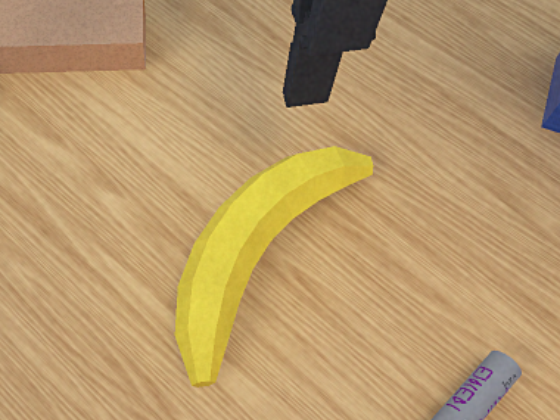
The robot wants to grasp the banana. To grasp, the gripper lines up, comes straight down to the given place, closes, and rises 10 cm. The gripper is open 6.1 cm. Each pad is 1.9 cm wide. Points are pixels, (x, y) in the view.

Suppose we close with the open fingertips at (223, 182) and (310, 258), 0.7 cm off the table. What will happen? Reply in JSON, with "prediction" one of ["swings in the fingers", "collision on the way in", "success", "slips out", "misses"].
{"prediction": "success"}
